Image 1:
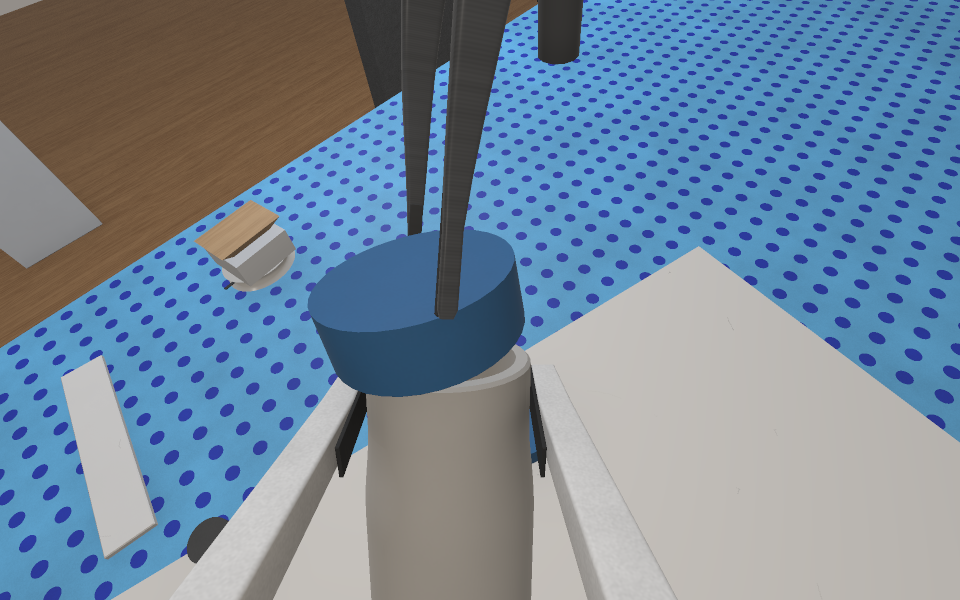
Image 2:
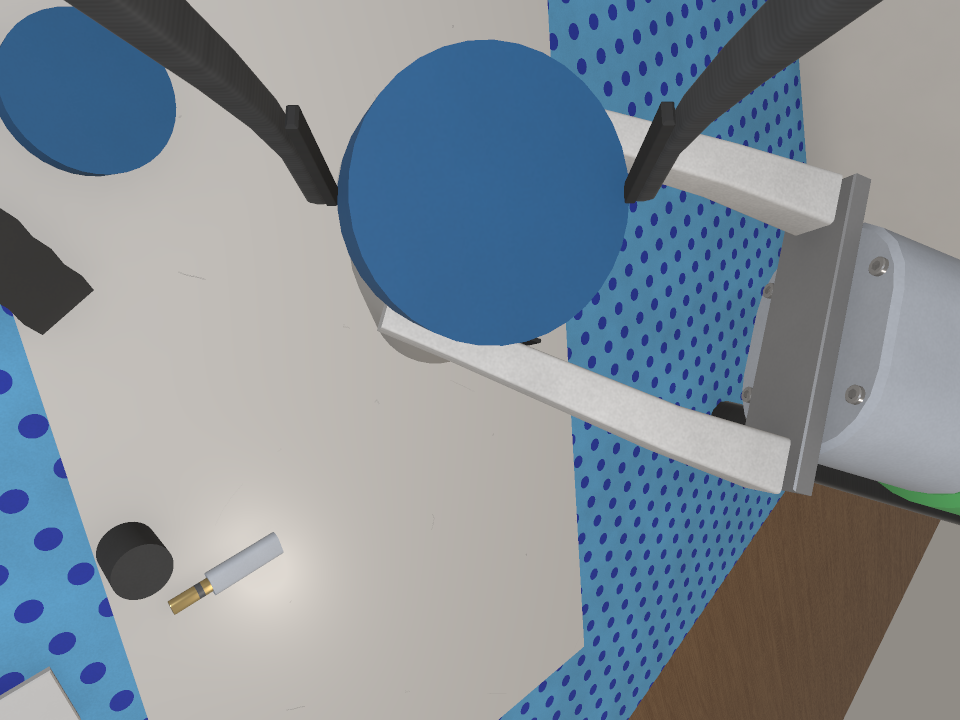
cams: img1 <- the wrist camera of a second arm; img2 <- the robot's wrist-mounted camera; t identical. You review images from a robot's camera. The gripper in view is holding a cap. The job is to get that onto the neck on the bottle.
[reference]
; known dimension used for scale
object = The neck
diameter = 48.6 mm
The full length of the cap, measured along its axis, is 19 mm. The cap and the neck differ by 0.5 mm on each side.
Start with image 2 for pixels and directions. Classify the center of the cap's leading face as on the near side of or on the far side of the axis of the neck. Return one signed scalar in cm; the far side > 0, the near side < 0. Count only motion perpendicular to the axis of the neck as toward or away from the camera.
-0.56

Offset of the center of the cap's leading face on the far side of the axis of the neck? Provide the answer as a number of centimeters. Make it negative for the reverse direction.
-0.56

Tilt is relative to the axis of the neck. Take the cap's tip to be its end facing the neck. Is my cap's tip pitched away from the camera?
Yes.

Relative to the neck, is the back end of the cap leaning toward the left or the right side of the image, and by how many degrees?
Toward the right side, 15 degrees
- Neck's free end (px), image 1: (448, 355)
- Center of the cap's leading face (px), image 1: (428, 330)
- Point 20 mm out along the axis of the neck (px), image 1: (447, 289)
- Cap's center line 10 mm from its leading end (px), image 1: (419, 300)
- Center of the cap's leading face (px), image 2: (468, 205)
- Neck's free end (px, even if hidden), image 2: (445, 192)
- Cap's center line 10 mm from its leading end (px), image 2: (483, 202)
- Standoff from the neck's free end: 0.95 cm
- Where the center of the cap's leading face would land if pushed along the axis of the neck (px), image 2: (465, 220)
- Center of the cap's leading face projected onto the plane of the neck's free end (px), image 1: (429, 362)

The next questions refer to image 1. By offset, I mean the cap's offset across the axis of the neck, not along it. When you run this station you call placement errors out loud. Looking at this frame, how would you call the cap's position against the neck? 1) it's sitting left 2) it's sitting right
1

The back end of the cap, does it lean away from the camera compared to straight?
No

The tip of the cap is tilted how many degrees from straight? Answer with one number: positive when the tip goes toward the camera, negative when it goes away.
-16°
